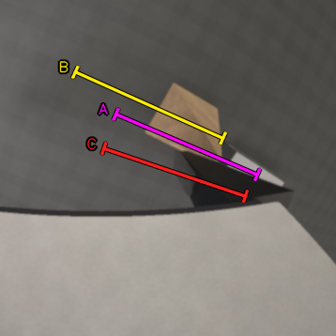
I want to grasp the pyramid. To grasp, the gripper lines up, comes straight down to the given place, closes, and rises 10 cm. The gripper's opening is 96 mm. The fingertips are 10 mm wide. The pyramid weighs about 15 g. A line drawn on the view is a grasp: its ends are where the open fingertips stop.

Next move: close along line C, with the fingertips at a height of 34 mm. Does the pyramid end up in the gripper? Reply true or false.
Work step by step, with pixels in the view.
Open fingertips: (103, 148) and (245, 196)
Way in: clear.
Between the pads: nothing. They close 9 mm to the side of it.
Answer: false
